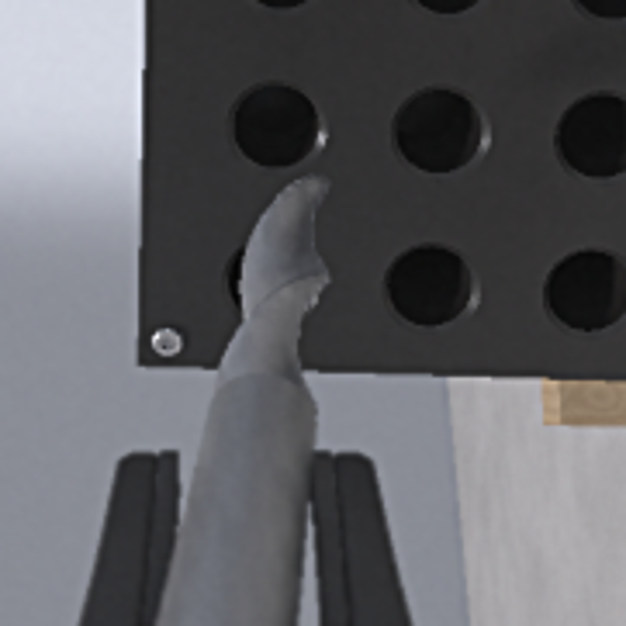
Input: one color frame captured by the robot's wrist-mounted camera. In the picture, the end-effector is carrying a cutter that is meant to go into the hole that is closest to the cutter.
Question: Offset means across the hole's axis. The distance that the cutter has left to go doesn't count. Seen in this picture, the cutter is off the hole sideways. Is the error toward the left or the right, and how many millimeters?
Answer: Toward the right, 2 mm
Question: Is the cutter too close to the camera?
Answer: No.
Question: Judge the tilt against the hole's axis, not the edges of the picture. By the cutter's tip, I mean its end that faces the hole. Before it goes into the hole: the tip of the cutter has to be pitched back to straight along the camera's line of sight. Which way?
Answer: Away from the lens
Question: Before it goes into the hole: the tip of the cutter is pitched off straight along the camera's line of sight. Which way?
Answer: Toward the lens
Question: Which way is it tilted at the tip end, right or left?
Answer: right
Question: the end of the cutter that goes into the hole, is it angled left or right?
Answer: right
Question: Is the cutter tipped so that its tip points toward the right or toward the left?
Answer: Its tip points toward the right.
